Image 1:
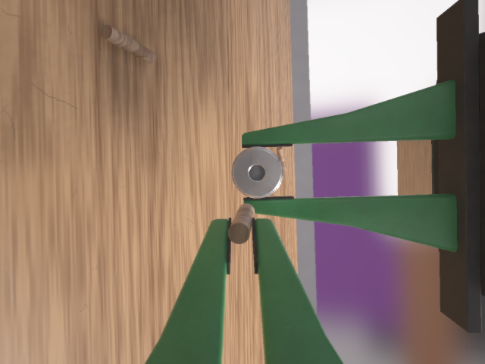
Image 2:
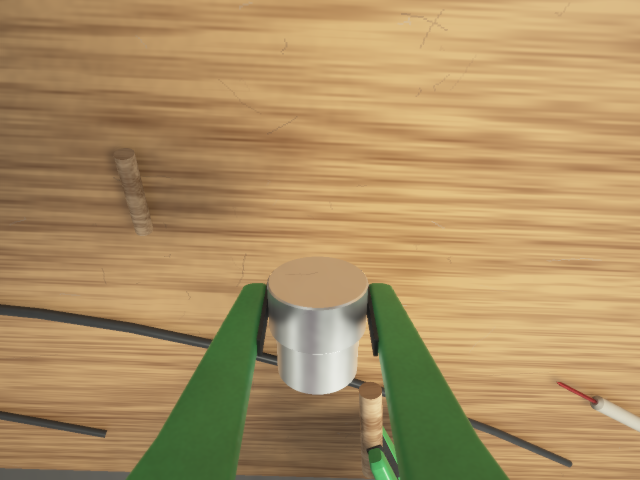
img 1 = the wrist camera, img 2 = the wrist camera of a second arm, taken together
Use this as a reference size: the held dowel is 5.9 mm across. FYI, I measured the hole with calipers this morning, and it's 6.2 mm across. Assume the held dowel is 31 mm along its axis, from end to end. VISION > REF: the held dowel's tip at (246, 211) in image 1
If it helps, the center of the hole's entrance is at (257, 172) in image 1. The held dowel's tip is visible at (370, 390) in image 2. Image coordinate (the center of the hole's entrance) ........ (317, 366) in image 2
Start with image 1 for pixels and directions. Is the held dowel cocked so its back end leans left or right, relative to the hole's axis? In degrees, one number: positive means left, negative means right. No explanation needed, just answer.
+2
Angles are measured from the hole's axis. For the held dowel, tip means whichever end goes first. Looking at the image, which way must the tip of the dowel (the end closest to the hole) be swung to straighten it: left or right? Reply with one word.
left
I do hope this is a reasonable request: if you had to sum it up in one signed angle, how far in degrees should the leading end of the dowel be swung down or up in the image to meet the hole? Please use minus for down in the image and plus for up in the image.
-4°
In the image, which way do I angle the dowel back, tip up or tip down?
Tip down
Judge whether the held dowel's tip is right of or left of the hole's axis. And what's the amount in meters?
0.0038 m left
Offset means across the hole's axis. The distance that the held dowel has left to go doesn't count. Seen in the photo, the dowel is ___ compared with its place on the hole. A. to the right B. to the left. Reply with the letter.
B
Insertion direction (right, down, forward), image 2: [0.00, -0.90, -0.44]
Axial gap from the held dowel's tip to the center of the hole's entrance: 0.0113 m
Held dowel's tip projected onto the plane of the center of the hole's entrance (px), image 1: (247, 208)
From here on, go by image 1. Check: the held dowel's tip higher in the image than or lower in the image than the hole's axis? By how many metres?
0.0136 m lower
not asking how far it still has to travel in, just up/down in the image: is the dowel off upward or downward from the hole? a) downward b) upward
a
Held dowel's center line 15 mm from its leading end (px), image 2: (371, 430)
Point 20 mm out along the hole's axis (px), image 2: (317, 427)
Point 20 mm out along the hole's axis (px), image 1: (257, 173)
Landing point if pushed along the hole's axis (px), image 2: (372, 355)
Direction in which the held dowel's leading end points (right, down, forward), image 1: [0.08, -0.10, 0.99]
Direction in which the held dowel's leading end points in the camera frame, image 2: [-0.07, -0.88, -0.48]
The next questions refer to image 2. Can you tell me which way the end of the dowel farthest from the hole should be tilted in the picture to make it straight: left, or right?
Left
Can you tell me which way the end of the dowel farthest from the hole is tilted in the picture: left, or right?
Right
